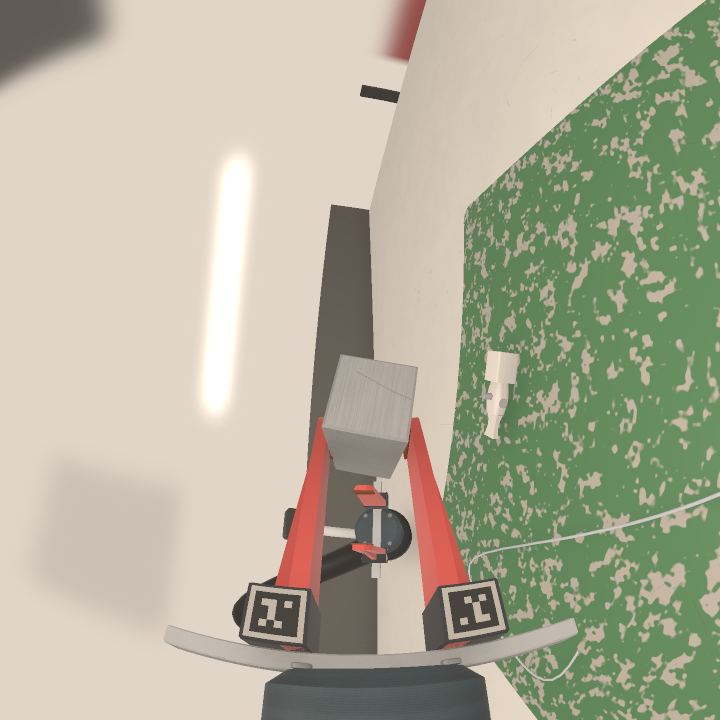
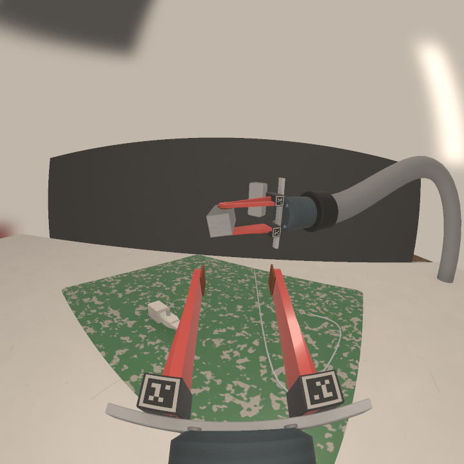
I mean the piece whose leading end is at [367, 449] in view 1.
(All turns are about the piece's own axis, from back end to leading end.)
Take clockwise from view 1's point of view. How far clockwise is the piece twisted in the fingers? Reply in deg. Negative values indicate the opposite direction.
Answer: 11
